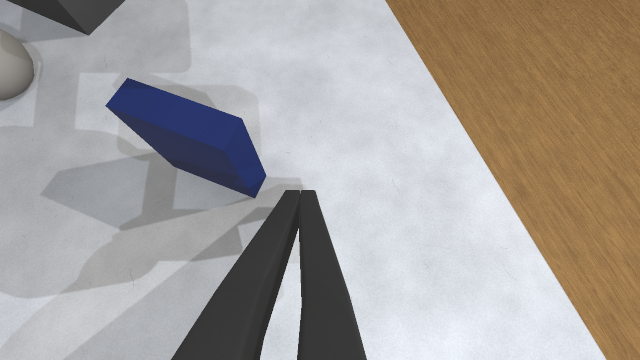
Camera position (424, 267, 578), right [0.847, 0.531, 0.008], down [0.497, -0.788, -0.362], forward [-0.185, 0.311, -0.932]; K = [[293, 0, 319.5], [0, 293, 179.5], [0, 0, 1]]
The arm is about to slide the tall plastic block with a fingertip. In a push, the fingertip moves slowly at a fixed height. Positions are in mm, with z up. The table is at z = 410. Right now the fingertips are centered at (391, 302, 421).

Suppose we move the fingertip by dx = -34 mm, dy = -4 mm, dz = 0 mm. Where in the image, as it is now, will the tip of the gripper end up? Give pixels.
(247, 178)

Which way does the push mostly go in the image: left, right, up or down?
left

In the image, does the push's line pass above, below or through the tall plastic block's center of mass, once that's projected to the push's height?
Through it

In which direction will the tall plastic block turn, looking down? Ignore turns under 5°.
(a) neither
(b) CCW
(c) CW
a

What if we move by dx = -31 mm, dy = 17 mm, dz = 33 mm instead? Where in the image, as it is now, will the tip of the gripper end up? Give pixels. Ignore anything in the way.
(262, 122)

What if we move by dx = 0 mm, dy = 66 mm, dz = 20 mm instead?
(363, 98)

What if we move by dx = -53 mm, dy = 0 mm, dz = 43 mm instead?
(196, 114)
